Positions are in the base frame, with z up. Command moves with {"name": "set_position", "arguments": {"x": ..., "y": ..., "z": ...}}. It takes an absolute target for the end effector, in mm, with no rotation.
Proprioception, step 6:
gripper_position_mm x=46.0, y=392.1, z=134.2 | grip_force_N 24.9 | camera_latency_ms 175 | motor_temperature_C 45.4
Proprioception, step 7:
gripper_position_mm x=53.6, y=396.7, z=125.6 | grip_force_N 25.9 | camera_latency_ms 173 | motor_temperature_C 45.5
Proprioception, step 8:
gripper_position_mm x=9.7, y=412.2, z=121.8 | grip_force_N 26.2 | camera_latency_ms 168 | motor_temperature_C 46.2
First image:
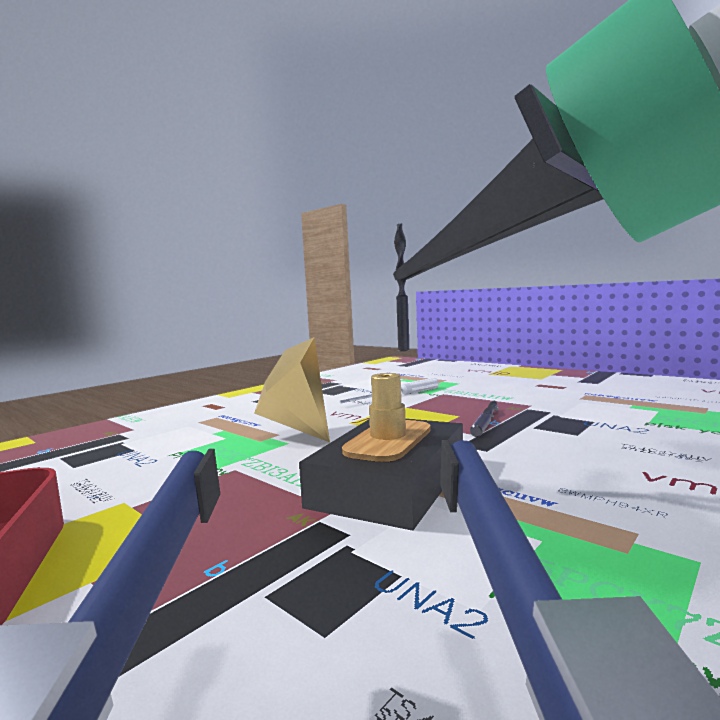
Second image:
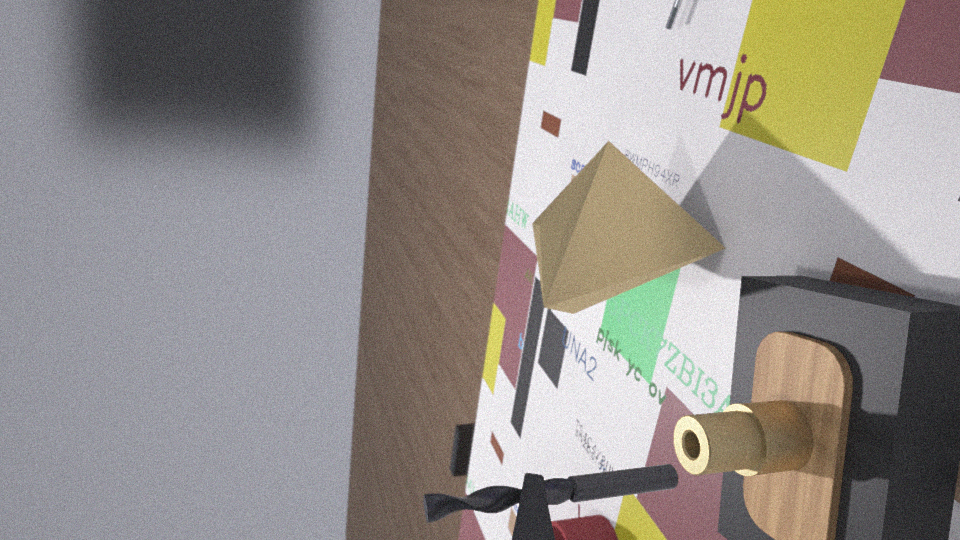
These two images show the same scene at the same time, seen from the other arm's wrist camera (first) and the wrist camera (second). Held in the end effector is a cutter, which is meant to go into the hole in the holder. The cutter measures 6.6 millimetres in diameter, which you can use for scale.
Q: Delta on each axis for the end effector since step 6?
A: x=-36.3, y=20.1, z=-12.4
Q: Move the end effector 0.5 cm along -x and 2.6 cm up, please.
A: {"name": "set_position", "arguments": {"x": 4.7, "y": 412.2, "z": 147.8}}
